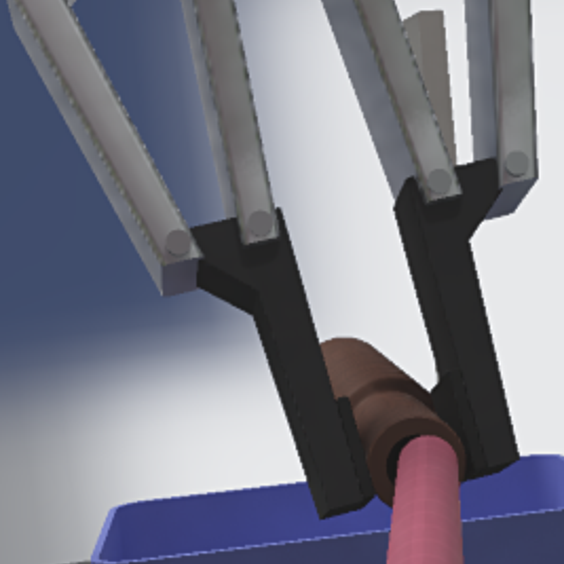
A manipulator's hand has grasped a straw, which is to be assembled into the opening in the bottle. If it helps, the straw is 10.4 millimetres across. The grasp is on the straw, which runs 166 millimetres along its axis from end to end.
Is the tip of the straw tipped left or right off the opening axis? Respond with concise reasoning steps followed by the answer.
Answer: Tip at [428, 464]
50 mm back along its center line: [425, 538]
If it were straight, that would be at [485, 527]
The difference has a component of 58.8 px left
At about 6.86 px/mm, that's 58.8 / 6.86 = 8.6 mm
Its tail end leans asin(8.6 / 50) = 10° that way, so its tip points right
Answer: right

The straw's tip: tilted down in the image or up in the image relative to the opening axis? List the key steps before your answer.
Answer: Tip at [428, 464]
50 mm back along its center line: [425, 538]
If it were straight, that would be at [485, 527]
The difference has a component of 10.0 px down in the image
At about 6.79 px/mm, that's 10.0 / 6.79 = 1.5 mm
Its tail end leans asin(1.5 / 50) = 2° that way, so its tip points up in the image
Answer: up

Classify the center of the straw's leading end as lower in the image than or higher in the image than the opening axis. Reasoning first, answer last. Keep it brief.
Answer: Tip at [428, 464], opening at [416, 465]
Gap along the axis ≈ 10.8 mm
Pushed straight in, it lands at [418, 454]
Its miss has a component of 11.1 px up in the image
Scale that way ≈ 5.46 px/mm
Offset = 11.1 / 5.46 = 2.0 mm
Answer: higher

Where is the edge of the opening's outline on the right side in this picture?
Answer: [447, 464]

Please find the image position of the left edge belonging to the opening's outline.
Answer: [386, 466]

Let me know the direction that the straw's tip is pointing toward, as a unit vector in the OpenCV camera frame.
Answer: [0.02, -0.27, 0.96]

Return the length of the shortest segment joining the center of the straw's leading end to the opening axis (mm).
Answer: 2.1 mm
